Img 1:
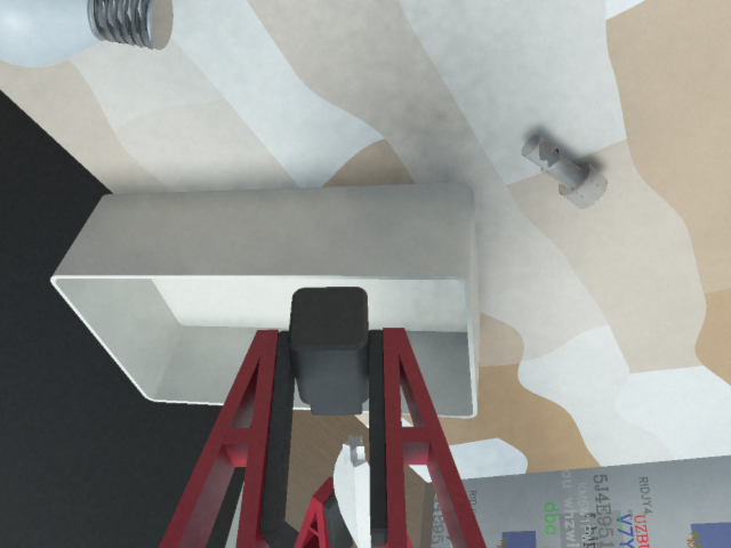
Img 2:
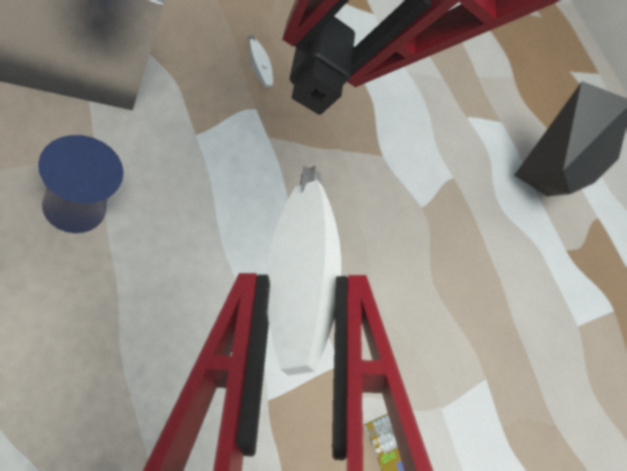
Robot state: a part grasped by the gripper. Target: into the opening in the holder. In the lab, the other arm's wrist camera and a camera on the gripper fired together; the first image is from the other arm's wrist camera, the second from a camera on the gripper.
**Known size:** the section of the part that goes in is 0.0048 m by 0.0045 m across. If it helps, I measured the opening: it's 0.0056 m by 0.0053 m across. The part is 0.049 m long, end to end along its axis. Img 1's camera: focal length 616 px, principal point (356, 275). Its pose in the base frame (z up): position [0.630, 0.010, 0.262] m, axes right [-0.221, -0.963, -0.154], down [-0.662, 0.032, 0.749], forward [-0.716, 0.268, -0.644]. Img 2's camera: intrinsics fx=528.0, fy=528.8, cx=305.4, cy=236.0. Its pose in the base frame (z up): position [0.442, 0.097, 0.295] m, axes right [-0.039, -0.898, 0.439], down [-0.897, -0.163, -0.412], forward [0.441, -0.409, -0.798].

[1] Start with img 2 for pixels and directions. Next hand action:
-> Tilt the part's tail end 4 degrees to the left and 6 degrees further from the camera, pivoting on its leading end. Turn it 28 degrees anticlockwise, as seen from its tail end. Shift the part 1.5 mm to the left and 1.6 mm nearer to the camera. Then push it straight in.
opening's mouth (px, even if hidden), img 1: (337, 391)
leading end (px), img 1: (353, 442)
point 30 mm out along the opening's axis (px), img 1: (345, 459)
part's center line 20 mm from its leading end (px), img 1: (357, 489)
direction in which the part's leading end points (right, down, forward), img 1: [-0.04, -0.74, -0.67]
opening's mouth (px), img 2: (316, 96)
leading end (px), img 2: (310, 171)
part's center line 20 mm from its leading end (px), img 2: (306, 240)
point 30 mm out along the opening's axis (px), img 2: (300, 192)
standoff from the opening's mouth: 22.5 mm
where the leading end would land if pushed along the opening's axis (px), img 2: (321, 102)
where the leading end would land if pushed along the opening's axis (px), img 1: (348, 388)

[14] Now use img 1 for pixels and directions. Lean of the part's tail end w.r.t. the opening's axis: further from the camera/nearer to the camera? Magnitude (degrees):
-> 7 degrees nearer
